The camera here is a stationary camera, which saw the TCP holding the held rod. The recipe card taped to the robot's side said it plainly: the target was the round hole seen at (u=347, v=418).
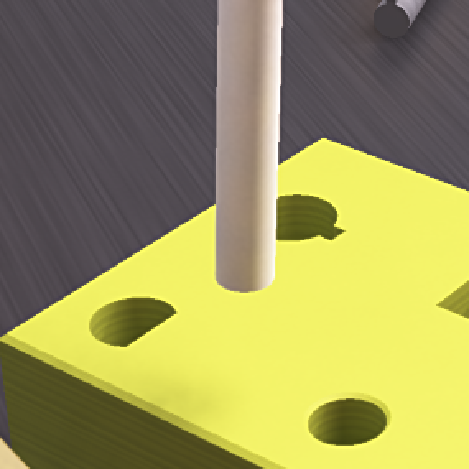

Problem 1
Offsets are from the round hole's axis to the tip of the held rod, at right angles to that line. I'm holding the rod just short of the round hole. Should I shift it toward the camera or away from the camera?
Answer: I should shift it toward the camera.

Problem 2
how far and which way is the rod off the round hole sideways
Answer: 11.4 mm left

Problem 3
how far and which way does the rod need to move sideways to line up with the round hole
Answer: 11.4 mm right

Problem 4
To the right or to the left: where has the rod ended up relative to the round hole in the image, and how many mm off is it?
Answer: To the left, 11.4 mm

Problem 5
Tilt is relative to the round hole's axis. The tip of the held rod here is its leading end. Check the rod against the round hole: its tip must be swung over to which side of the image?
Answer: Right

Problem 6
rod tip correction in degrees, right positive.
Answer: 4
